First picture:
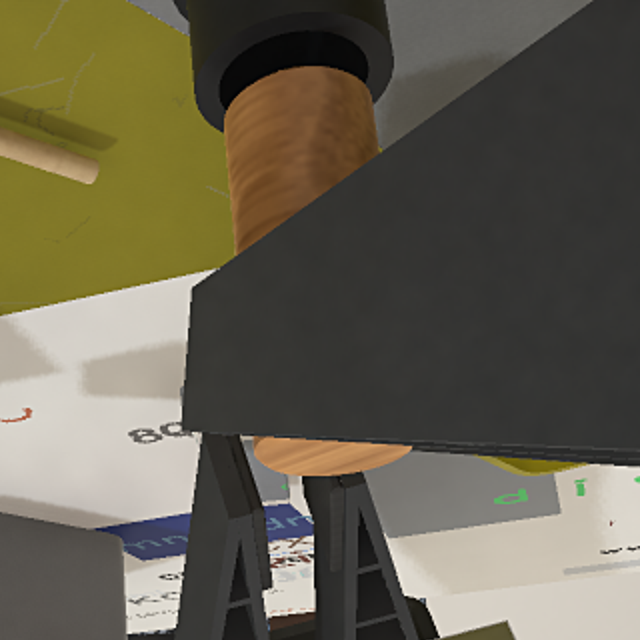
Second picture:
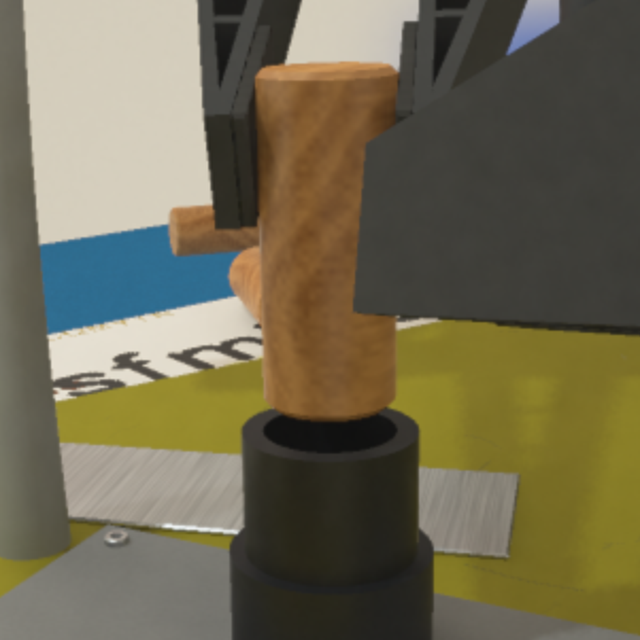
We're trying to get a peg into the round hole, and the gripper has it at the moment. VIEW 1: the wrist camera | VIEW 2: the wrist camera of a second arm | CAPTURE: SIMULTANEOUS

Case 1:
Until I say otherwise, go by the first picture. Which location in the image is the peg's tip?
(296, 110)

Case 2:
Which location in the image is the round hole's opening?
(292, 83)

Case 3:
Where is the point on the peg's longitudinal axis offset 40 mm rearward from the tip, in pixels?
(336, 449)

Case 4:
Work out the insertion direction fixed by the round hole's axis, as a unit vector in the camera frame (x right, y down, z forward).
[-0.04, -0.95, 0.31]

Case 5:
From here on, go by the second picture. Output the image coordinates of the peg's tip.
(329, 401)

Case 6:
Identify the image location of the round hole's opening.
(329, 429)

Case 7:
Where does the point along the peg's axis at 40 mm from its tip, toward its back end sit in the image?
(326, 70)

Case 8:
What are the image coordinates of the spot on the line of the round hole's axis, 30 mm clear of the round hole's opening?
(327, 189)

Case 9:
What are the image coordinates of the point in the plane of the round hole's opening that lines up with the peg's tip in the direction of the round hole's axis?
(329, 428)

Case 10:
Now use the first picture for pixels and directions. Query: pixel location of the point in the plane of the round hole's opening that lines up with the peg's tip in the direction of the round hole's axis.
(293, 83)

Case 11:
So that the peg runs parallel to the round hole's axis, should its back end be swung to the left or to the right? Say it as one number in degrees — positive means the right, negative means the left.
0
